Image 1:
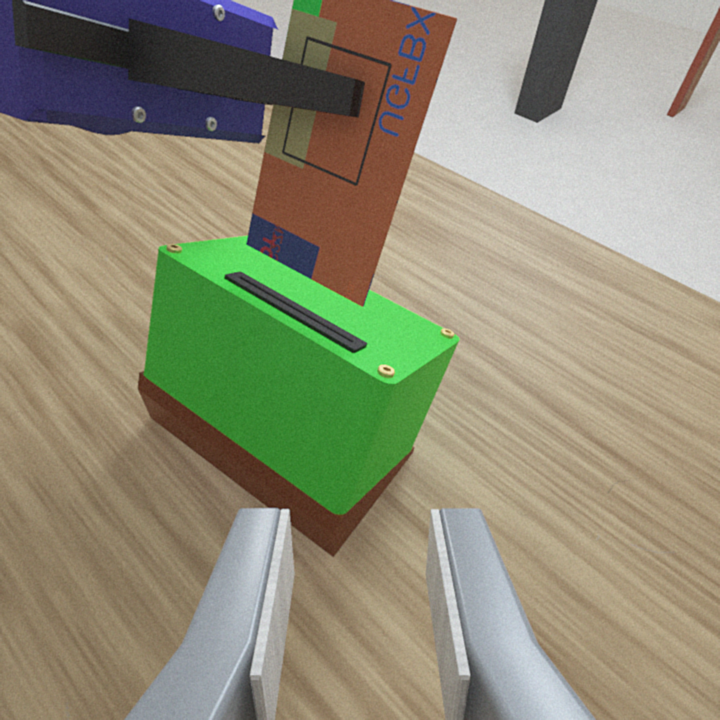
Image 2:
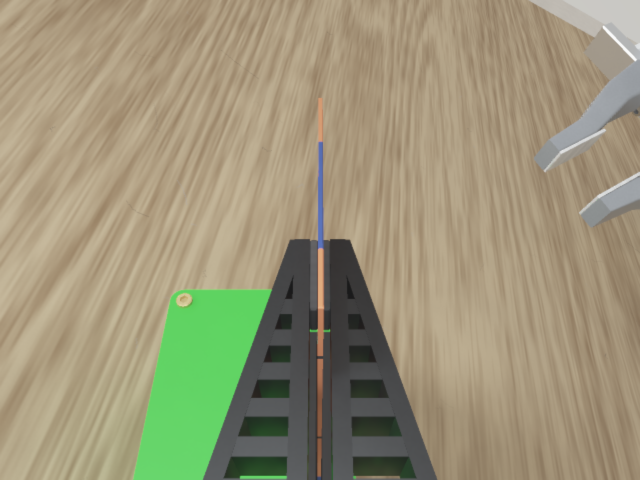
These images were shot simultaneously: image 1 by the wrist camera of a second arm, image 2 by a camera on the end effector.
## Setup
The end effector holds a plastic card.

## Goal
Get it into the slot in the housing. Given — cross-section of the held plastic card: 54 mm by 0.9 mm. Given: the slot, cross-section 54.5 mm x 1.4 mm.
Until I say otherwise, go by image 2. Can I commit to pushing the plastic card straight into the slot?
Yes. It's lined up and straight, so slide it straight in.
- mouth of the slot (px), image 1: (293, 307)
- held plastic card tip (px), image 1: (301, 274)
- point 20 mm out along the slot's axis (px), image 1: (306, 257)
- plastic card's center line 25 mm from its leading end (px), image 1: (319, 206)
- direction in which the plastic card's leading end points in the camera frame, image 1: [-0.28, 0.84, 0.47]
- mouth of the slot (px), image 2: (319, 417)
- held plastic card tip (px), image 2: (319, 397)
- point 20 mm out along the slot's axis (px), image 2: (318, 387)
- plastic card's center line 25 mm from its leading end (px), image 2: (319, 354)
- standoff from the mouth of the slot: 13.3 mm
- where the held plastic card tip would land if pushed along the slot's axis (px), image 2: (319, 417)
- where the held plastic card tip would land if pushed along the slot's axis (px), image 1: (293, 307)
